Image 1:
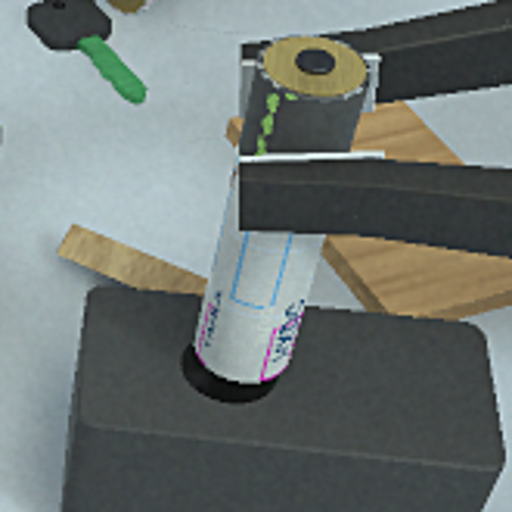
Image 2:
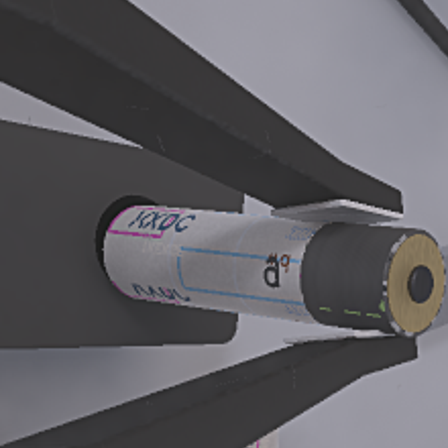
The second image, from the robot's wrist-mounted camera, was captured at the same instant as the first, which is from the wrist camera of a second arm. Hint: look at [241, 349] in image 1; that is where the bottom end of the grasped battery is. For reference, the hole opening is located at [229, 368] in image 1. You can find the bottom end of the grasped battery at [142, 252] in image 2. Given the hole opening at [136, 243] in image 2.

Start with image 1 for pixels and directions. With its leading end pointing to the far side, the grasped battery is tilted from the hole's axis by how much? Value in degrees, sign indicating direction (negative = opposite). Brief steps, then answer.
Leading end at [241, 349]
50 mm back along its center line: [295, 140]
If it were straight, that would be at [295, 143]
The difference has a component of 2.6 px to the far side
At about 3.61 px/mm, that's 2.6 / 3.61 = 0.7 mm
Its tail end leans asin(0.7 / 50) = 1° that way, so its leading end points to the near side
Final answer: -1
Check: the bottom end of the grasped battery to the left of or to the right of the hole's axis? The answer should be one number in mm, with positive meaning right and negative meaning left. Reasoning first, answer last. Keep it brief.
Leading end at [241, 349], hole at [229, 368]
Gap along the axis ≈ 3.6 mm
Pushed straight in, it lands at [238, 362]
Its miss has a component of 7.1 px right
Scale that way ≈ 5.21 px/mm
Offset = 7.1 / 5.21 = 1.4 mm
Final answer: +1.4
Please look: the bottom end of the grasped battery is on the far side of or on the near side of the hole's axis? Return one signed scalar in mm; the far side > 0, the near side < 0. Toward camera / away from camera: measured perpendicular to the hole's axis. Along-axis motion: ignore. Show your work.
Image 1: leading end at [241, 349], hole at [229, 368]
Image 2: leading end at [142, 252], hole at [136, 243]
Let g be the gap along the axis, d the offset away from image 1's camera, and s the offset to the right in image 1
s ≈ 1.4 mm
In image 1 it looks 3.9 mm out along the axis: 0.71 g + 0.71 d = 3.9
In image 2 it looks 1.6 mm across the axis (down is positive): 0.98 d - 0.19 s = 1.6
Solving: g = 3.6 mm, d = 1.9 mm
Final answer: +1.9
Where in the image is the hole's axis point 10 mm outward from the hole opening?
[238, 331]
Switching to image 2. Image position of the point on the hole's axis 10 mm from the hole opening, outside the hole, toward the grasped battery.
[173, 246]
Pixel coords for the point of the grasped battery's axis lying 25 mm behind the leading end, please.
[238, 263]
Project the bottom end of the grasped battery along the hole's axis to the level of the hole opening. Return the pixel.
[129, 251]
